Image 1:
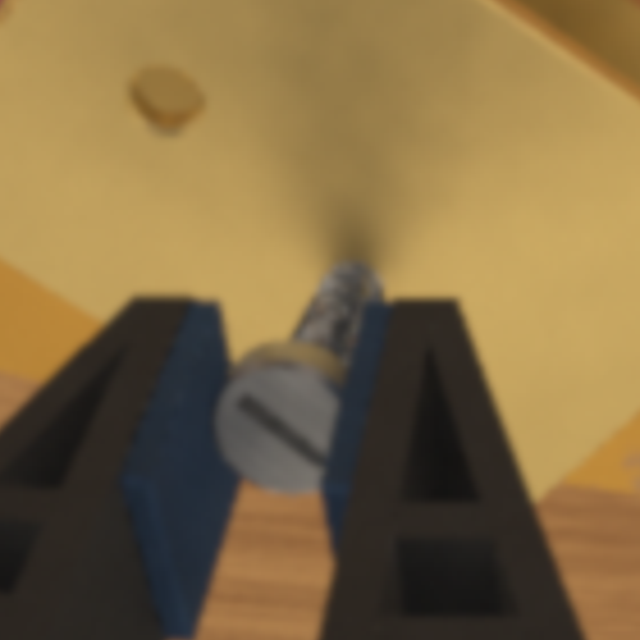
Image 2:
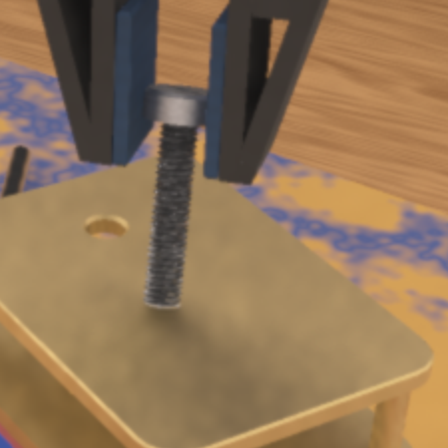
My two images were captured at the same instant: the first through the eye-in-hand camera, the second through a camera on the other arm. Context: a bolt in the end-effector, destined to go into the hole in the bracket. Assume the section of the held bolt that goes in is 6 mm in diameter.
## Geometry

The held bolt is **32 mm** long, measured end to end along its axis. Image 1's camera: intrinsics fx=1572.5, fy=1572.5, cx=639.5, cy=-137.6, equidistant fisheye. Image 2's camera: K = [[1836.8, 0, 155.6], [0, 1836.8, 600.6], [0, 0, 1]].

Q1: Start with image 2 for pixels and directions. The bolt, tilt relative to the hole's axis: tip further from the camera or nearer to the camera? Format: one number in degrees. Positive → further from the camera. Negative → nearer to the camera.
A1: -20
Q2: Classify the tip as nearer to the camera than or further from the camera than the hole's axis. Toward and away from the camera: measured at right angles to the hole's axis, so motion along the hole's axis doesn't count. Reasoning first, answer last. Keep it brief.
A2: Image 2: tip at (161, 304), hole at (106, 226)
Image 1: tip at (353, 288), hole at (164, 101)
Let g be the gap along the axis, d the offset away from image 2's camera, and s the offset to the right in image 2
s ≈ 9.5 mm
In image 2 it looks -11.2 mm out along the axis: 0.86 g + 0.51 d - 0.01 s = -11.2
In image 1 it looks 10.2 mm out along the axis: 0.57 g - 0.63 d - 0.53 s = 10.2
Solving: g = 0.9 mm, d = -23.3 mm
Final answer: nearer
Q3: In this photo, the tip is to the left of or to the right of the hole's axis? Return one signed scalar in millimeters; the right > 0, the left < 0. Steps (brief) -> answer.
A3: Tip at (161, 304), hole at (106, 226)
Gap along the axis ≈ 1.1 mm
Pushed straight in, it lands at (161, 310)
Its miss has a component of 60.1 px to the right
Scale that way ≈ 6.31 px/mm
Offset = 60.1 / 6.31 = 9.5 mm
Final answer: 9.5
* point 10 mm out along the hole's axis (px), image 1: (140, 165)
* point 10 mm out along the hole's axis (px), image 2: (108, 171)
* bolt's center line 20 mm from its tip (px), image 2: (174, 172)
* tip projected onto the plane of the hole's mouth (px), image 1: (354, 281)
